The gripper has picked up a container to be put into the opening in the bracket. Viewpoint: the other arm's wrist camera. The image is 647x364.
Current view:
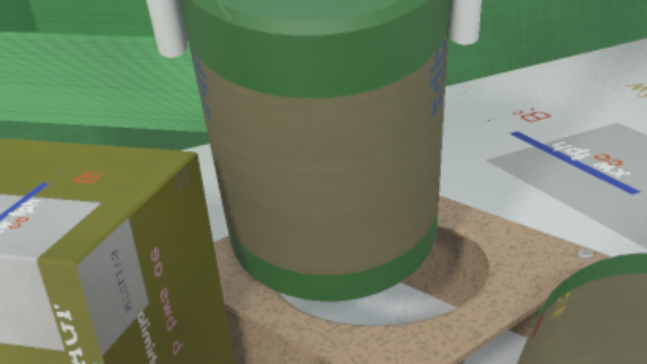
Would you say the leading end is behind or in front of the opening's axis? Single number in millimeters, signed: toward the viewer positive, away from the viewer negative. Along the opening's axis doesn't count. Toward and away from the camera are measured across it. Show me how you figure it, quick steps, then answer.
Leading end at (333, 228), opening at (382, 264)
Gap along the axis ≈ 9.0 mm
Pushed straight in, it lands at (335, 254)
Its miss has a component of 12.7 px away from the viewer
Scale that way ≈ 1.54 px/mm
Offset = 12.7 / 1.54 = 8.2 mm
Answer: -8.2

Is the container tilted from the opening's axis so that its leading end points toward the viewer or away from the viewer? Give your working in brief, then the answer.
If it were straight, the container would be seen about 64° from end-on
It's seen about 47° from end-on
Its tail end leans 64 - 47 = 17° toward the viewer, so its leading end points away from the viewer
Answer: away

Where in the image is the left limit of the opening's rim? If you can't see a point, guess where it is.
(274, 271)

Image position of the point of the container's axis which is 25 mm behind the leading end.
(328, 163)

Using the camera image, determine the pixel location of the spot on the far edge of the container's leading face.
(331, 164)

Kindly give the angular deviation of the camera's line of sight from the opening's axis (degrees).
61

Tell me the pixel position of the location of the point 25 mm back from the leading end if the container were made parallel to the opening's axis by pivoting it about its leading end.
(327, 149)
